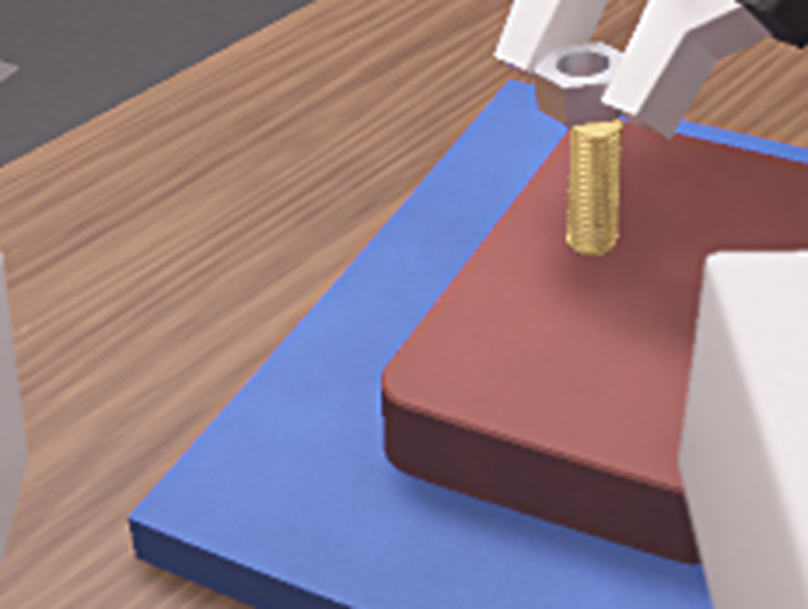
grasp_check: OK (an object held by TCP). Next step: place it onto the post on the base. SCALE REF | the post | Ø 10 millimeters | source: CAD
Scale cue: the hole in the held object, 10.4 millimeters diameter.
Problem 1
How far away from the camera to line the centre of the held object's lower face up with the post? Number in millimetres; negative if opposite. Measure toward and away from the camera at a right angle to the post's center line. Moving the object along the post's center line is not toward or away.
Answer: 0.3
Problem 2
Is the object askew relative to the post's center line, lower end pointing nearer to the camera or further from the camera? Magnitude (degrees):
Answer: nearer, 4 degrees
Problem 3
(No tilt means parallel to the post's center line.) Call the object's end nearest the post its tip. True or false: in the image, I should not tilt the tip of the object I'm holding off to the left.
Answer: False
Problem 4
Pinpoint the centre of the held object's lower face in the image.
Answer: [585, 104]
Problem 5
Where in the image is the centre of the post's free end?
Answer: [596, 122]
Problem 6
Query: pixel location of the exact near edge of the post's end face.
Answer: [596, 136]
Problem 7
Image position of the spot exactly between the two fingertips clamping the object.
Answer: [581, 98]
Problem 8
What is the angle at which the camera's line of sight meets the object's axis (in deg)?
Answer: 61 degrees
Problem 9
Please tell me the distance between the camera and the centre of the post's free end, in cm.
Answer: 31.2 cm
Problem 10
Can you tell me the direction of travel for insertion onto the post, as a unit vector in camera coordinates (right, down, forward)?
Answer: [0.03, 0.89, 0.46]
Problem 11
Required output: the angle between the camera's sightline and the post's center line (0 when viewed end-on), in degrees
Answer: 57 degrees
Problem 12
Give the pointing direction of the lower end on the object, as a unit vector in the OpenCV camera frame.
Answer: [0.12, 0.91, 0.39]
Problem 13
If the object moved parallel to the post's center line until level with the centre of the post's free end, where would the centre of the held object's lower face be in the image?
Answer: [585, 123]
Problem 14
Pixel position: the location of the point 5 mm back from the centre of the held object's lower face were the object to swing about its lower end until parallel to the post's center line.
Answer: [586, 81]
